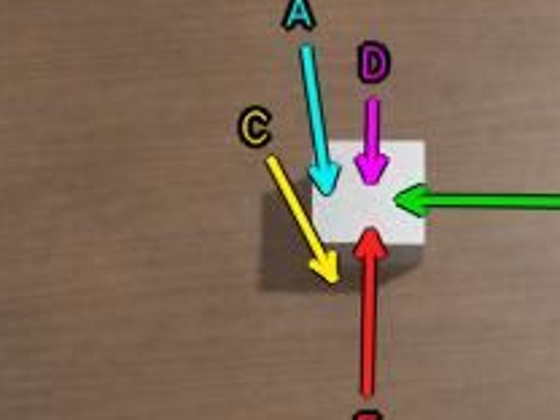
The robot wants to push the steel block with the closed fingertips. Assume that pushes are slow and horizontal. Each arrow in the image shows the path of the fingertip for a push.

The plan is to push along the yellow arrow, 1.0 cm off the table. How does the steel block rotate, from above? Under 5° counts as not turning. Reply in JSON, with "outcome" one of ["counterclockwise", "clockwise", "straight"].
{"outcome": "counterclockwise"}
